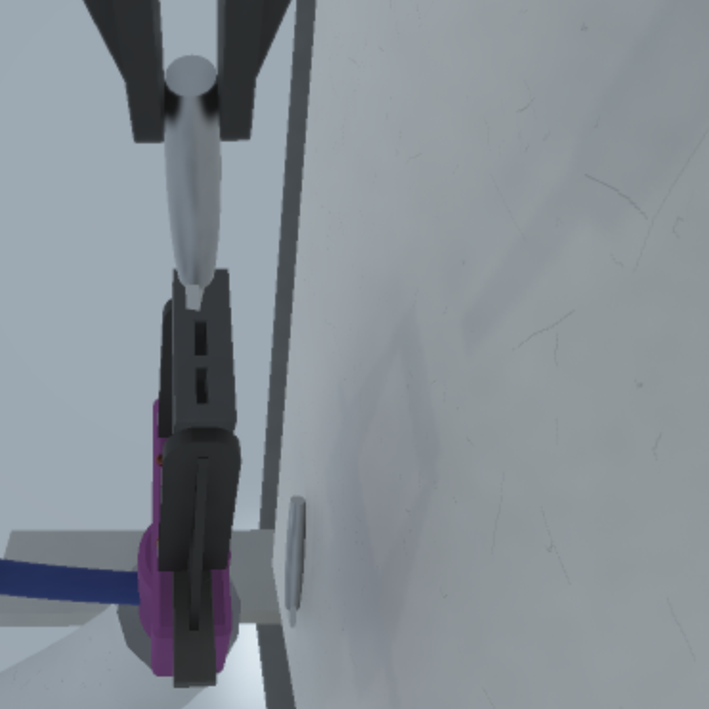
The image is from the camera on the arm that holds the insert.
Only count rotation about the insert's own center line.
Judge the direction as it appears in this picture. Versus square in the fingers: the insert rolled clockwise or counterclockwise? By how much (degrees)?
clockwise, 12.0°
